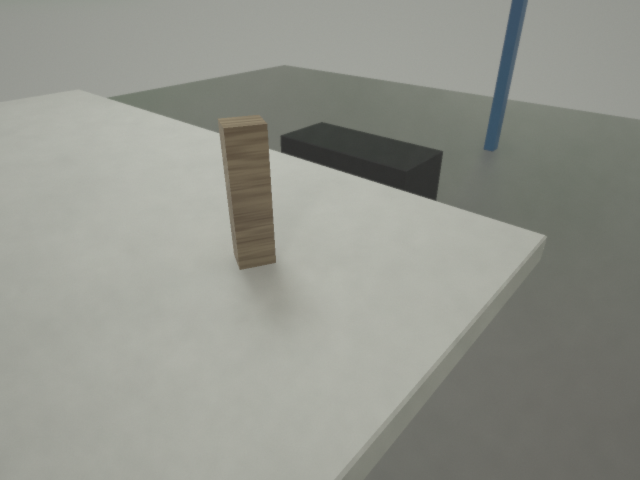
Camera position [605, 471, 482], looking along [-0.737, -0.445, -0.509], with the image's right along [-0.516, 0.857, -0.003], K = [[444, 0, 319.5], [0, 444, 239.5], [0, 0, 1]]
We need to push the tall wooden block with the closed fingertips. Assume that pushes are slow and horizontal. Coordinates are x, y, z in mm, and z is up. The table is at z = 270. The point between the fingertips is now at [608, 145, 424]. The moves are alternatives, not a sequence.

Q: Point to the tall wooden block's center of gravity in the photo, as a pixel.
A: [248, 195]

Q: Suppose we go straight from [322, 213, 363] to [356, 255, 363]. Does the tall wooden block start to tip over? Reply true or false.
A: true

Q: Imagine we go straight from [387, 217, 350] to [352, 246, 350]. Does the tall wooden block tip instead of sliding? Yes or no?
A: Yes
